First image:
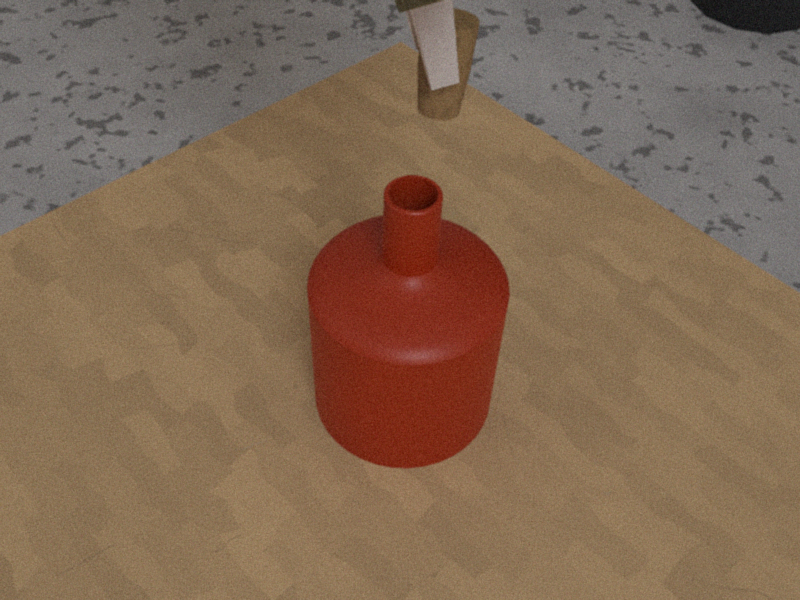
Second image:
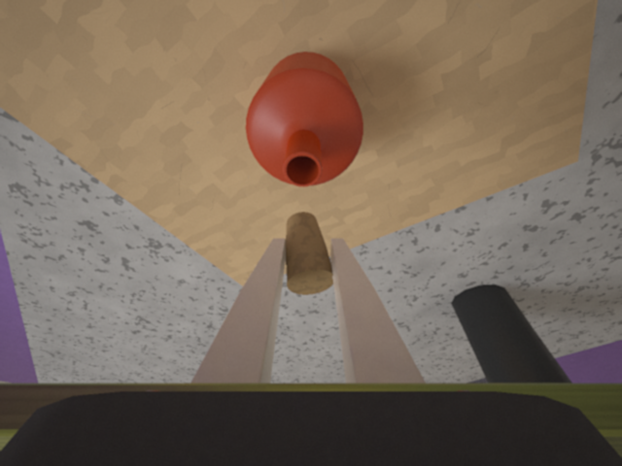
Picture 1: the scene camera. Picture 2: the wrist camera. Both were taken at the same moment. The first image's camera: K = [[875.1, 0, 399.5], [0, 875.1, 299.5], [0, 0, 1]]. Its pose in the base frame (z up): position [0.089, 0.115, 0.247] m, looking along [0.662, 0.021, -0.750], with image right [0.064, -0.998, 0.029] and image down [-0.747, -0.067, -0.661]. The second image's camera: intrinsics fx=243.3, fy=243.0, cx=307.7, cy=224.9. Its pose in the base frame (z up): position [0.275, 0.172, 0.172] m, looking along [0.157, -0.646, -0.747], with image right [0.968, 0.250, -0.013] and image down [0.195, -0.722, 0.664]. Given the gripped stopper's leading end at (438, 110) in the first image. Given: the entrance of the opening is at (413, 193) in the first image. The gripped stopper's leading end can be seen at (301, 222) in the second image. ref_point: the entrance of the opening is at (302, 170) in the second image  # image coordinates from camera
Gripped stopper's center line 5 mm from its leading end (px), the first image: (440, 93)
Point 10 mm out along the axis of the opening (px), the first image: (414, 167)
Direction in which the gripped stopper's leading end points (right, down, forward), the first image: [-0.09, 0.77, 0.63]
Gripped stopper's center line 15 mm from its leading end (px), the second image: (306, 254)
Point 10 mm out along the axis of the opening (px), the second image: (301, 182)
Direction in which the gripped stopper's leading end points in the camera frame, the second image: [-0.13, -0.72, 0.68]
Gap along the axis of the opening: 29 mm
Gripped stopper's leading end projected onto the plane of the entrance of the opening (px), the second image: (303, 182)
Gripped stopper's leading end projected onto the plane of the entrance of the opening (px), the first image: (432, 190)
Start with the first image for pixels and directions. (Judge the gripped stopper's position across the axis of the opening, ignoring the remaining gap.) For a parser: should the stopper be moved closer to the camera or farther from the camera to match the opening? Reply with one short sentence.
It should be moved closer to the camera.
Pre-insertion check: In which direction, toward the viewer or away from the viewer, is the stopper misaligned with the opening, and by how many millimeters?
Away from the viewer, 2 mm
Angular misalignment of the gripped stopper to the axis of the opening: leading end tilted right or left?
Left
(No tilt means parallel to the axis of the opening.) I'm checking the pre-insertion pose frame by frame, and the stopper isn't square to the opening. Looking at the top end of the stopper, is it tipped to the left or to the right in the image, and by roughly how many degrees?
To the right, about 3°
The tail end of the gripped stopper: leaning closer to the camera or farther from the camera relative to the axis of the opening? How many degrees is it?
9 deg farther
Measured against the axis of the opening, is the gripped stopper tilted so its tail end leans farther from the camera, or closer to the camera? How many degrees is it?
9 deg farther
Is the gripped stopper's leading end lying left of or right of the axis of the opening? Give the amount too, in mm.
6 mm right
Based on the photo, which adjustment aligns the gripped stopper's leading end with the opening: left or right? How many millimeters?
6 mm left
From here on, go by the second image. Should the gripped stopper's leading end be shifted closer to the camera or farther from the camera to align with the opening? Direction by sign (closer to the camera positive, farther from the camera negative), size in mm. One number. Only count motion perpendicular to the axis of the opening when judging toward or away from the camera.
6
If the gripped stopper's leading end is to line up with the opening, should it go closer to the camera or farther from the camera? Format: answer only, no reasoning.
Closer
